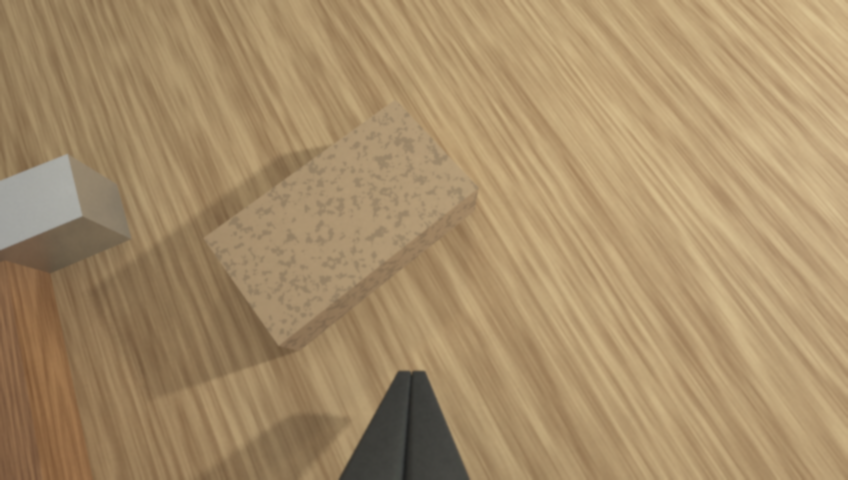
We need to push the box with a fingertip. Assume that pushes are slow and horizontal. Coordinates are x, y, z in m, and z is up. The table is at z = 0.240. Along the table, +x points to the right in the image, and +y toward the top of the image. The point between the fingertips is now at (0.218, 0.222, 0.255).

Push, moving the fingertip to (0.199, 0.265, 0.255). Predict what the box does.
It slides along with almost no turn.
